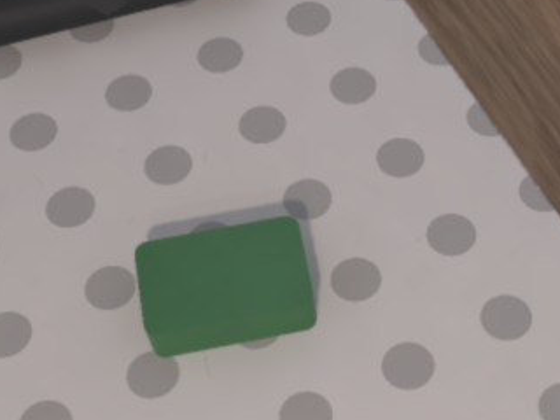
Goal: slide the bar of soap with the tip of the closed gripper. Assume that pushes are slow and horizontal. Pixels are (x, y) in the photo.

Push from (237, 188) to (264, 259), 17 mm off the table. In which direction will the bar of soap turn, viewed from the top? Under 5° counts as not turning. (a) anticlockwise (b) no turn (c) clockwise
c
